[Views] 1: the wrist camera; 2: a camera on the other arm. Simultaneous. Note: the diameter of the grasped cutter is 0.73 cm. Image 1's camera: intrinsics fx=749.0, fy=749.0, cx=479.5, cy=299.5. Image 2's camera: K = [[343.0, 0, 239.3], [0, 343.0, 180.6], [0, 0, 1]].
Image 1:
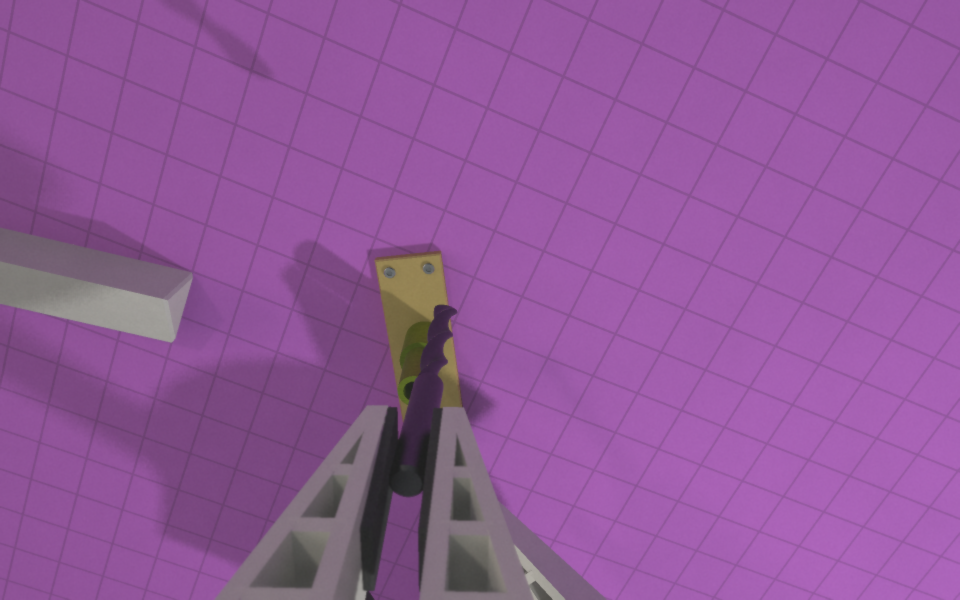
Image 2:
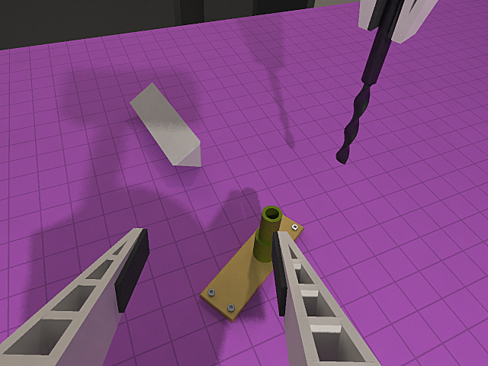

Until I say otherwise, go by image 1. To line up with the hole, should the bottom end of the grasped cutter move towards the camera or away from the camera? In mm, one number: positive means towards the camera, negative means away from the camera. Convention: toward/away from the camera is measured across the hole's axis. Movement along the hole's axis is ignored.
-44
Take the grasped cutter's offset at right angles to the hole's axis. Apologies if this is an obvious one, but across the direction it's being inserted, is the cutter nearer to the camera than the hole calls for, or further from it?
nearer
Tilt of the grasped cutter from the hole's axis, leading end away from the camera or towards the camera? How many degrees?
1.3° away
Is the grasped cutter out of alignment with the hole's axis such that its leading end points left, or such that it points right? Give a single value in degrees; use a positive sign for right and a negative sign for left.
+1.6
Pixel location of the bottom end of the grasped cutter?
(445, 310)
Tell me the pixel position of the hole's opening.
(414, 391)
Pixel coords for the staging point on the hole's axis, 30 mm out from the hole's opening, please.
(405, 436)
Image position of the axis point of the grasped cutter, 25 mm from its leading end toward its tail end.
(438, 341)
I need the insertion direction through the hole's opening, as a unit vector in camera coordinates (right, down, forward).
[0.01, -0.37, 0.93]
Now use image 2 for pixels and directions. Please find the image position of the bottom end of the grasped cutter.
(340, 160)
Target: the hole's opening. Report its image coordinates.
(272, 213)
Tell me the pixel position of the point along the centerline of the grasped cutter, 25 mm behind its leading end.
(352, 126)
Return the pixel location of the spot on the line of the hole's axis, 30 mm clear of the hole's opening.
(278, 180)
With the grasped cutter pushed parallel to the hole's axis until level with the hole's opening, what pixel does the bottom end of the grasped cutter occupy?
(330, 188)
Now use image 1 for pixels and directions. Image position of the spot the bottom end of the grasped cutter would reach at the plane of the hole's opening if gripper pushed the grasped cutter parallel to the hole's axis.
(450, 281)
